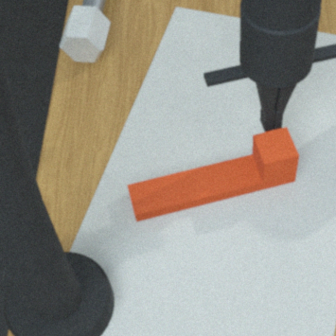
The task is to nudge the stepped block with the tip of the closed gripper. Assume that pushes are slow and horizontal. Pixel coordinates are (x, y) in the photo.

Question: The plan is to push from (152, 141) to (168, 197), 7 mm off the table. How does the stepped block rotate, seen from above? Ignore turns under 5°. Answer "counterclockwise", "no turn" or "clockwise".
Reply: counterclockwise
